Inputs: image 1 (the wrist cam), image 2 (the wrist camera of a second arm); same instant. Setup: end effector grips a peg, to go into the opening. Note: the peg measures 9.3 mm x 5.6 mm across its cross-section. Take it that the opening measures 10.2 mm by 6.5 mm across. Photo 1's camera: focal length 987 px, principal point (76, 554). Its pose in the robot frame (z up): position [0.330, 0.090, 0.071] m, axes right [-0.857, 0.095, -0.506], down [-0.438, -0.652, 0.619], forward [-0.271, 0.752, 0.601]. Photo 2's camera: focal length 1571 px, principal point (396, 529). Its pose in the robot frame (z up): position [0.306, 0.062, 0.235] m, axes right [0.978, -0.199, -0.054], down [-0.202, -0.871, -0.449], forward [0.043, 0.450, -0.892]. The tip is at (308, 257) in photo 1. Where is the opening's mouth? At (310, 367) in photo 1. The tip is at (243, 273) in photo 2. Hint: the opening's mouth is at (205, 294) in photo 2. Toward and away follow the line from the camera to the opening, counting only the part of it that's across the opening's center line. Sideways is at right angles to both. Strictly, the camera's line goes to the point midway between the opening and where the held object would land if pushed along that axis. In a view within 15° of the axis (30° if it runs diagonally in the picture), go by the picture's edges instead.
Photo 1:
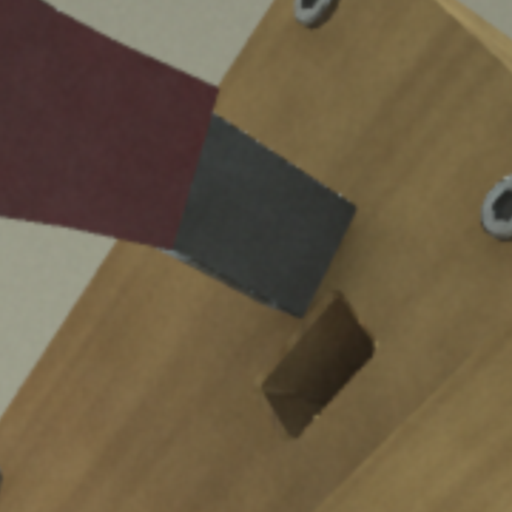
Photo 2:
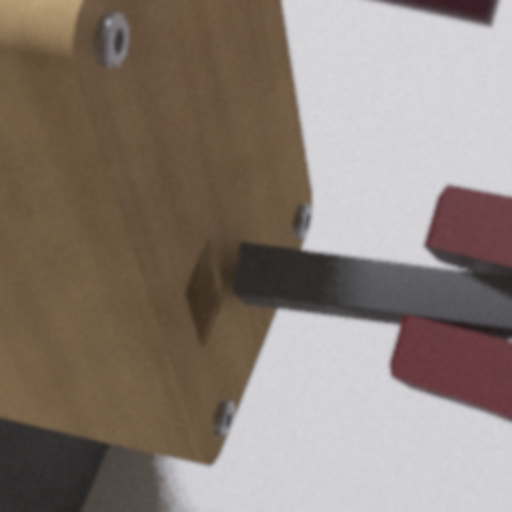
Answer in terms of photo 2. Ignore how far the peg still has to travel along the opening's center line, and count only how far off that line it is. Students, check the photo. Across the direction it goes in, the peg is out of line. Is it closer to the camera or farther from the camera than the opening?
Farther
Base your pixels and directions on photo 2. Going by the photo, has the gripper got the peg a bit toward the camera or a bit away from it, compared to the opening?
A bit away from the camera, 8 mm.
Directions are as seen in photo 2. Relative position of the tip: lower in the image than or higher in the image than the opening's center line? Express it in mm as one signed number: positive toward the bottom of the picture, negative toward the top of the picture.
-3
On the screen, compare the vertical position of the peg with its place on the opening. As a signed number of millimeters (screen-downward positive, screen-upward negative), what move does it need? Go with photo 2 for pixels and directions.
+3 mm
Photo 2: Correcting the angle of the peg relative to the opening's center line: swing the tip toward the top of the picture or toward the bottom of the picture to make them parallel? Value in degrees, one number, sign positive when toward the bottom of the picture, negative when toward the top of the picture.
-4.6
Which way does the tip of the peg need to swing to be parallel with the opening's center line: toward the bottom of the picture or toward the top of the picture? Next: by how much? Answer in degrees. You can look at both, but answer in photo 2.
4.6 degrees up
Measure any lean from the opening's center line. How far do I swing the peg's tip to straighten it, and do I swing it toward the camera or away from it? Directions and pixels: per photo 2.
7.6°, away from the camera
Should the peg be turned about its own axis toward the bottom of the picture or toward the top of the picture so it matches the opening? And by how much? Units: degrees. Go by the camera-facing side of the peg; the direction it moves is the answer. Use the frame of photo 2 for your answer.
25.9 degrees up
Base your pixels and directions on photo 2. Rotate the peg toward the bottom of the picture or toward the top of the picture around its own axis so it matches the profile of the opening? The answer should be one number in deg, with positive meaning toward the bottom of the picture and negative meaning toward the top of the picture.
-25.9
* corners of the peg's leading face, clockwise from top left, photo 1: (313, 197), (359, 206), (302, 319), (261, 304)
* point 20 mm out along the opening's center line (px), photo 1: (117, 311)
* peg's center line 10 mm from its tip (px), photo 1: (218, 204)
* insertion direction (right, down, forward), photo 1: [0.80, 0.08, 0.59]
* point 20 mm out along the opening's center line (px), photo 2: (387, 333)
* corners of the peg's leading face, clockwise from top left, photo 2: (240, 240), (252, 256), (245, 305), (232, 292)
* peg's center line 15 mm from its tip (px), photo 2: (378, 291)
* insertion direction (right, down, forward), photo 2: [-0.96, -0.23, 0.17]
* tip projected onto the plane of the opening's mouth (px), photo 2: (234, 272)
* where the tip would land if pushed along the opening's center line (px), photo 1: (315, 260)
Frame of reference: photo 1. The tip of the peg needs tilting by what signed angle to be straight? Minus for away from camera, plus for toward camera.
-5.4°
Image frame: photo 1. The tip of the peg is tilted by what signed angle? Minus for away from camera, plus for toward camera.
+5.4°
